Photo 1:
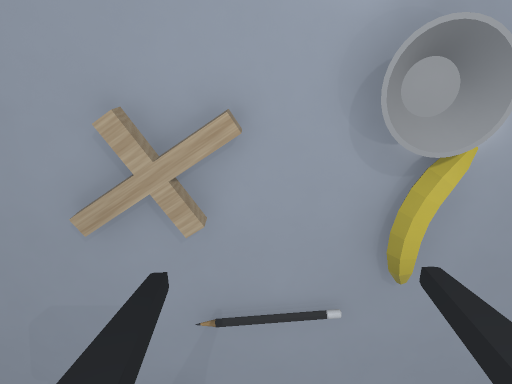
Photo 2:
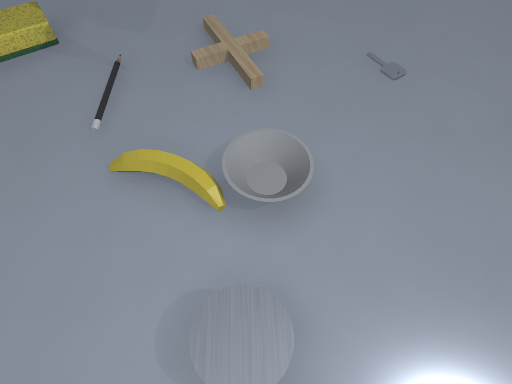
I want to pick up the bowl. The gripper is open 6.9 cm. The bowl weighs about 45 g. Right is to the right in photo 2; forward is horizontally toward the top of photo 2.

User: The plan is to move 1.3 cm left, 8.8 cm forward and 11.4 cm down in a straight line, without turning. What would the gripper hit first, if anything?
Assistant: Nothing
